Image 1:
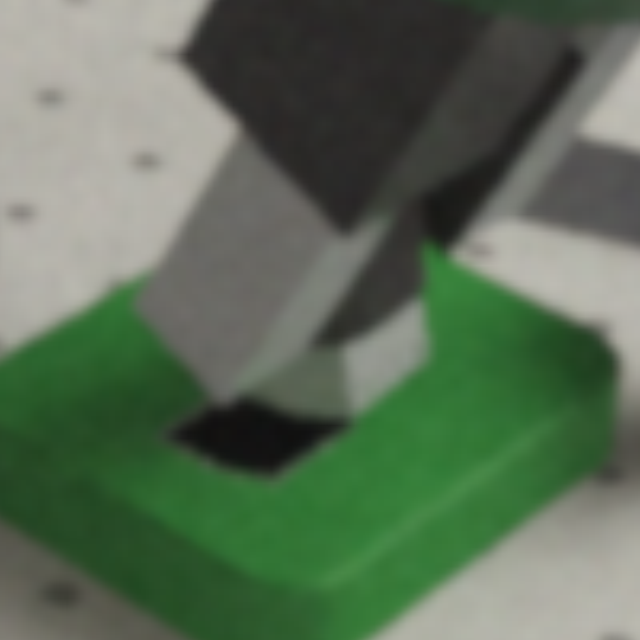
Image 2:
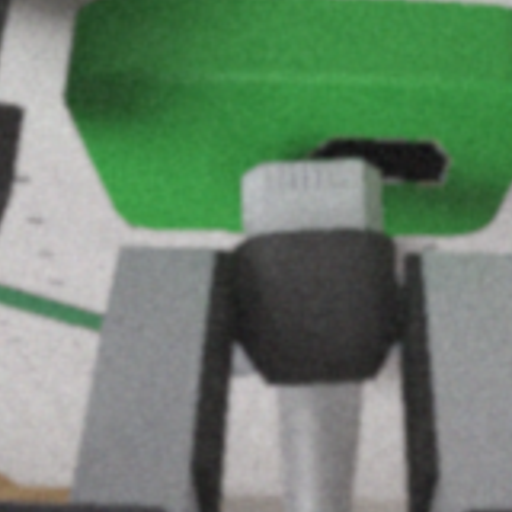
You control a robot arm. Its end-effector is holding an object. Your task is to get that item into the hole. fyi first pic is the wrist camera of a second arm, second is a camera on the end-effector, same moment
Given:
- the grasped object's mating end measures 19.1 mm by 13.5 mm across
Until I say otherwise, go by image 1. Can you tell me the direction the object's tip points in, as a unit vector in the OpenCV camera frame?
[0.13, 0.87, 0.47]

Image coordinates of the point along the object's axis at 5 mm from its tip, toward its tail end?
x=339, y=333

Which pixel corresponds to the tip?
x=343, y=370

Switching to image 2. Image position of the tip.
x=311, y=175

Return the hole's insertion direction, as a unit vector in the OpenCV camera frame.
[0.00, -0.97, 0.24]

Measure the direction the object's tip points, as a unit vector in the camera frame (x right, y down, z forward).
[-0.06, -0.99, 0.09]

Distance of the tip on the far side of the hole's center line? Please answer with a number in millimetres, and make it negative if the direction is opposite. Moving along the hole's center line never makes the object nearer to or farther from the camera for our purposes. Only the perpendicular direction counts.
-3.2

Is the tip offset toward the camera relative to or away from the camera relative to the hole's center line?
toward

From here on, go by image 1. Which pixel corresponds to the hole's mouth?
x=265, y=425

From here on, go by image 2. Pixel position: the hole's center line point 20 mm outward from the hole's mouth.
x=379, y=291

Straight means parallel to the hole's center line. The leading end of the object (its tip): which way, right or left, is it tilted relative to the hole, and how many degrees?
Left, 4°

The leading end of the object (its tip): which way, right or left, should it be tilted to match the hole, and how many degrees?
Right, 4°

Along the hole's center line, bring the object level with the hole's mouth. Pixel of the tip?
x=311, y=149

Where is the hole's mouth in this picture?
x=379, y=160

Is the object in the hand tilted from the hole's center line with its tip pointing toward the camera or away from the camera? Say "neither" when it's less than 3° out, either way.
toward

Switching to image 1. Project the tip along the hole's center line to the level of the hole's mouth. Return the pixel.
x=340, y=399

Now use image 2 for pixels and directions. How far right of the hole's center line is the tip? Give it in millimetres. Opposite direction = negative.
-9.7

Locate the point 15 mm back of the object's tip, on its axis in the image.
x=315, y=280

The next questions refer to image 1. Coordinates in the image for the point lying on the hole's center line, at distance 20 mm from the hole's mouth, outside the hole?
x=275, y=278

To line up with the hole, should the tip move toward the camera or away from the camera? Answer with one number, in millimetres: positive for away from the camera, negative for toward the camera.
-6.1

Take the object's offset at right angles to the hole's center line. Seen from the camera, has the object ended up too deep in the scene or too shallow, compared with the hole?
Too deep
